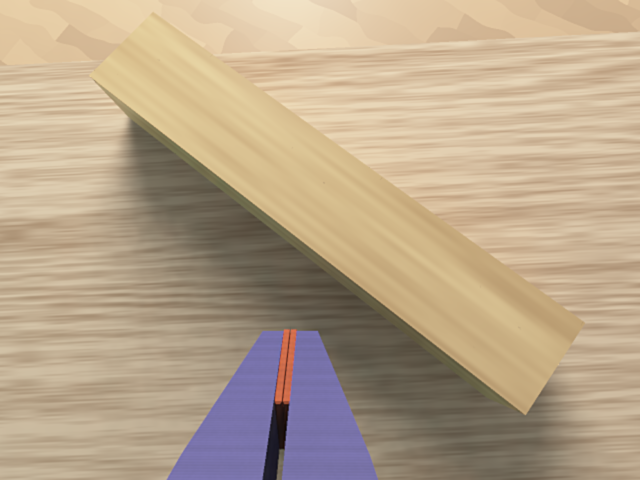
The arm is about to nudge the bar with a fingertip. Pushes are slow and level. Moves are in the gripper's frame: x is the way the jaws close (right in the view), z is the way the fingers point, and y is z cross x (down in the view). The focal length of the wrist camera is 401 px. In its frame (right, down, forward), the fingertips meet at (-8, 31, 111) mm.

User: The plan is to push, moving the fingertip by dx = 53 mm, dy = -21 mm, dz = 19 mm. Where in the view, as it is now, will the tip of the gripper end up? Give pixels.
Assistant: (474, 249)

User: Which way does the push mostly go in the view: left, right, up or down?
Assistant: right

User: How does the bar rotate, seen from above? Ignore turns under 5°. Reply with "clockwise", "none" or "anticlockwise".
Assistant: anticlockwise
